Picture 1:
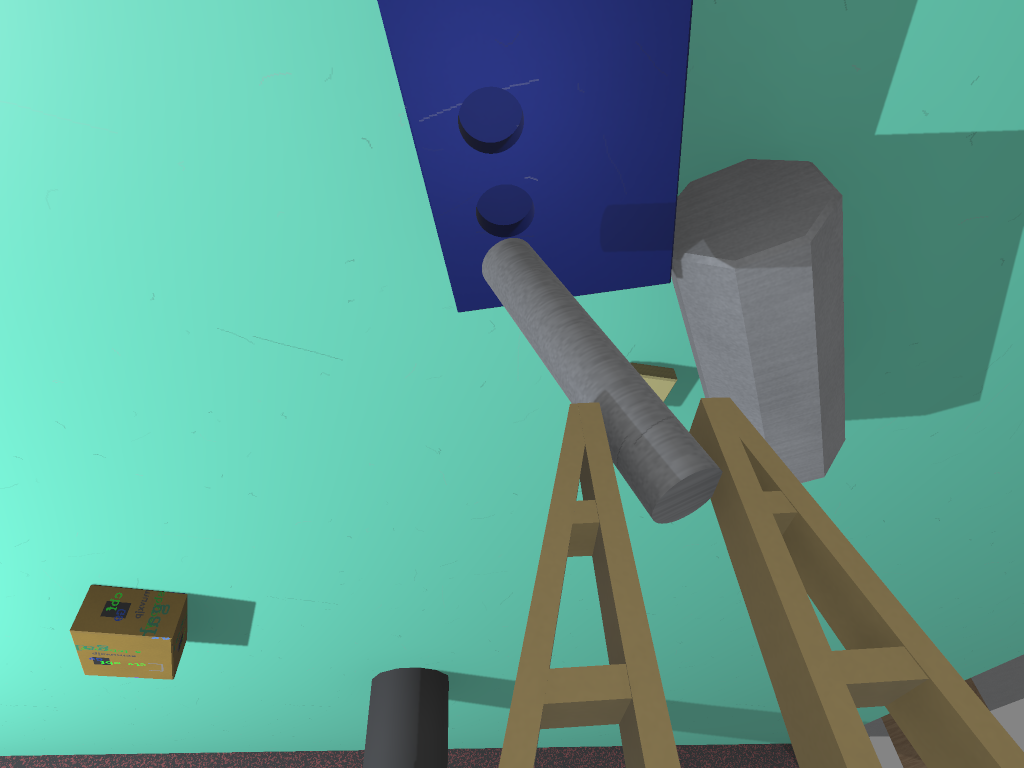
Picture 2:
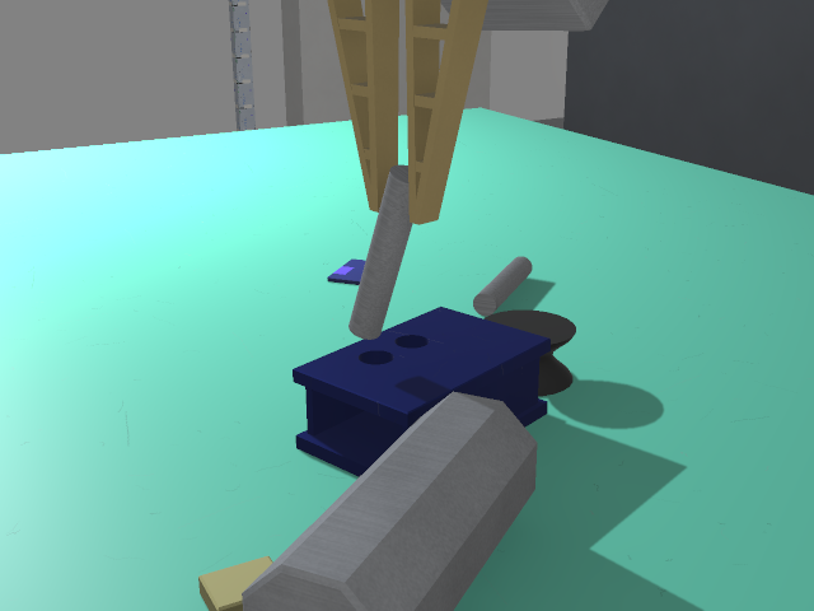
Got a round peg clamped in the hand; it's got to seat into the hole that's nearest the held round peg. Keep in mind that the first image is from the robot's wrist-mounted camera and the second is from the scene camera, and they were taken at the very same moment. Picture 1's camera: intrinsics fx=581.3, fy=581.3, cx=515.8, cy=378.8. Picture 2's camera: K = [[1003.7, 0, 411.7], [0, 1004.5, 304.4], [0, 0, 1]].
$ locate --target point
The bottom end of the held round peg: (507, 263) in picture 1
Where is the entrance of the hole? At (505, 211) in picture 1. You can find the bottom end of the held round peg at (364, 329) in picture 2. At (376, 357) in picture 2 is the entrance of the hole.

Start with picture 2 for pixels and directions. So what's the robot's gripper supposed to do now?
Swing the round peg's back end 13° left and 16° farther from the camera, pivoting on its tip. Move the round peg 3.6 mm right and 2.8 mm farther from the camera. Then push it straight in.
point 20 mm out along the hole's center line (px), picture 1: (510, 269)
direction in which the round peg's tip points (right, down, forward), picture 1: [-0.41, -0.65, 0.65]
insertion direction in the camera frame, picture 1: [-0.06, -0.72, 0.70]
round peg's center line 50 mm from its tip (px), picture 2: (401, 198)
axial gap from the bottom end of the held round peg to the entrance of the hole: 11.3 mm
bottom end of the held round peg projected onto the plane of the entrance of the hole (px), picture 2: (365, 361)
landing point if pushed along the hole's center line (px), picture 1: (505, 231)
